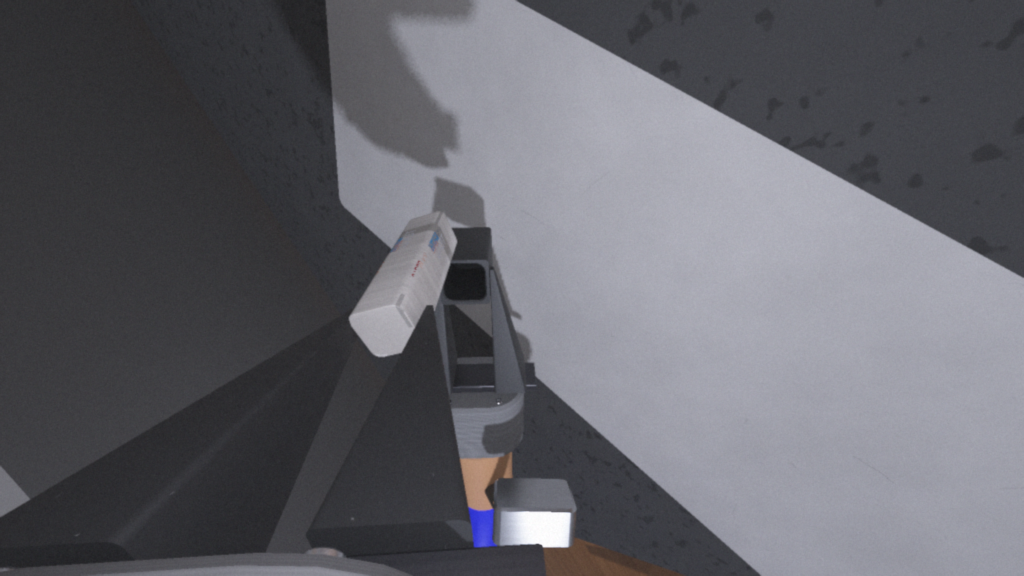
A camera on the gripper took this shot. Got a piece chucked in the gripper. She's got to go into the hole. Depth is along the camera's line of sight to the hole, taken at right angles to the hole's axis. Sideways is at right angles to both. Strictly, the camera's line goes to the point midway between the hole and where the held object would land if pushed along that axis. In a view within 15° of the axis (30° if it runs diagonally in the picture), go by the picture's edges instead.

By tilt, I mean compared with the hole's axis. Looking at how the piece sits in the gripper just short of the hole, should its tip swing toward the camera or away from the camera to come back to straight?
Its tip should swing 5° away from the camera.
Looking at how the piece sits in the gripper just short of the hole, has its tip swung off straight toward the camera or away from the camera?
Its tip has swung 5° toward the camera.
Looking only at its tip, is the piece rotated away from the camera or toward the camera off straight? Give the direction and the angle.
Toward the camera, 5°
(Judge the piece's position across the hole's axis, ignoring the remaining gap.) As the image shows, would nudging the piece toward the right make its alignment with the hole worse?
No
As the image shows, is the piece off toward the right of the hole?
No
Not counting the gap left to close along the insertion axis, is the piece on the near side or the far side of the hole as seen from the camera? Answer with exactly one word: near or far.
near
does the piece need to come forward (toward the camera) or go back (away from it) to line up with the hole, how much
back, 24.2 mm
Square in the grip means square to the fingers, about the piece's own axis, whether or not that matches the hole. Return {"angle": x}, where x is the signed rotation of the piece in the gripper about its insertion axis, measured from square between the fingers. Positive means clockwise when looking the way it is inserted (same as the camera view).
{"angle": -17}
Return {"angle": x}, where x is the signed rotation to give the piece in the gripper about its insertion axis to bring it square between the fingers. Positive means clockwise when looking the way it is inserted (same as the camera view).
{"angle": 17}
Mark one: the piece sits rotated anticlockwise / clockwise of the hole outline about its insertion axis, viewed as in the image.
anticlockwise
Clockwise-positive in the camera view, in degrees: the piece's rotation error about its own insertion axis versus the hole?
-17°
